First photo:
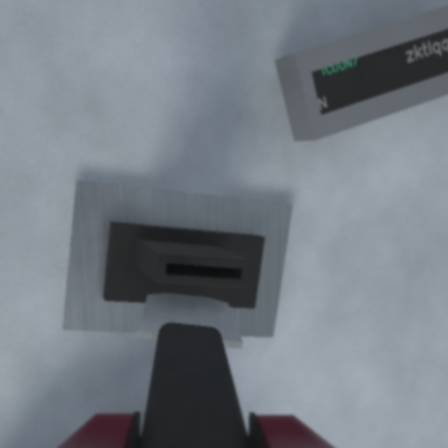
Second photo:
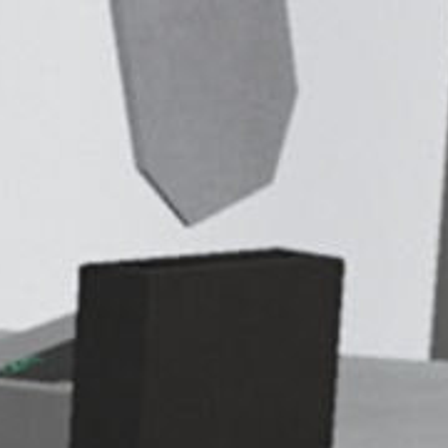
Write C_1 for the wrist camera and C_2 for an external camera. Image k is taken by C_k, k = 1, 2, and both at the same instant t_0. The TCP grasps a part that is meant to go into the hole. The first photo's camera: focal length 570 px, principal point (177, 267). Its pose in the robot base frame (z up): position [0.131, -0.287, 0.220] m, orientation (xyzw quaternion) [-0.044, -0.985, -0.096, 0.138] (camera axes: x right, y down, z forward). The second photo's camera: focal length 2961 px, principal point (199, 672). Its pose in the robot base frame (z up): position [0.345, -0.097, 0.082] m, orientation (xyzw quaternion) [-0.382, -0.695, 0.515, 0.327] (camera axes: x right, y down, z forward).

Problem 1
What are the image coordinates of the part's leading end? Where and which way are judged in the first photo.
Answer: (187, 296)
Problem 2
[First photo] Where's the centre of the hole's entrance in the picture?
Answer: (204, 271)
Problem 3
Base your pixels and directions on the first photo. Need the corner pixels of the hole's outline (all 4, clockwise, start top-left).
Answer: (167, 263), (242, 268), (240, 279), (165, 274)
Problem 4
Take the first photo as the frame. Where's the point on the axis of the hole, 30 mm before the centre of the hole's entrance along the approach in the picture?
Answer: (239, 291)
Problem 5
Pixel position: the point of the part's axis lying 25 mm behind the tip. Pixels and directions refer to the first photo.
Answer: (188, 313)
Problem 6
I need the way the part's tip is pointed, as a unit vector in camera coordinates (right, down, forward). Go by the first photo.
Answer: [0.01, -0.14, 0.99]
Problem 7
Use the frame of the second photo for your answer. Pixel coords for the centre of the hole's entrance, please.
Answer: (216, 259)
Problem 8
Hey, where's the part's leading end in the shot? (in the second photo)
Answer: (229, 205)
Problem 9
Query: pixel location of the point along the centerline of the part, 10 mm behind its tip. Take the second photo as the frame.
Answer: (215, 109)
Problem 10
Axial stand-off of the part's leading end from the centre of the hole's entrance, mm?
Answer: 7 mm
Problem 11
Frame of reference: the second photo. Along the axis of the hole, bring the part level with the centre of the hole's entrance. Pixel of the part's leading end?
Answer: (225, 272)
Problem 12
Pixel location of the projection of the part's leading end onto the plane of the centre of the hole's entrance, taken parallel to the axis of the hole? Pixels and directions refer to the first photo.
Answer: (181, 291)
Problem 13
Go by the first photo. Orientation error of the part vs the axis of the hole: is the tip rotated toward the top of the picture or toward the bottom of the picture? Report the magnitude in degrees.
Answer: 2.7° down
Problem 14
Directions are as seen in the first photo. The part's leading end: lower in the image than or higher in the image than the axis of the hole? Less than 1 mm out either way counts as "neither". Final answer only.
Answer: Lower
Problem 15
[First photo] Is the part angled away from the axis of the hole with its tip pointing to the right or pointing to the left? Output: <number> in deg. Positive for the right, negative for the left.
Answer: +16.8
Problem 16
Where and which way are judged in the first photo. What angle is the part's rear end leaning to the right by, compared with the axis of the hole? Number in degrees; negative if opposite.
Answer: -16.8
